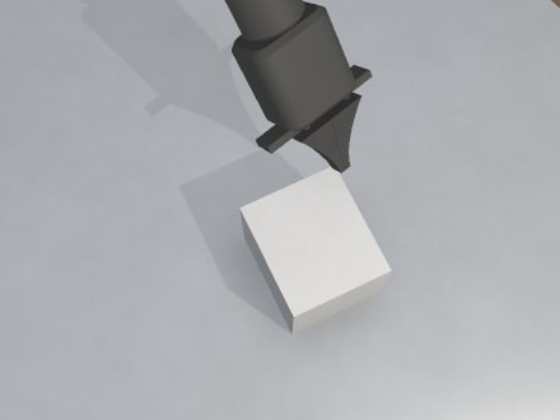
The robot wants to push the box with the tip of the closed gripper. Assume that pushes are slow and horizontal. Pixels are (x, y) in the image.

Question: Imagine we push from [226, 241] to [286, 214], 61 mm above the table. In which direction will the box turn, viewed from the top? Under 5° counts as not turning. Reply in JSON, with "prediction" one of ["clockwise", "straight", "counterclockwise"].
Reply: {"prediction": "clockwise"}
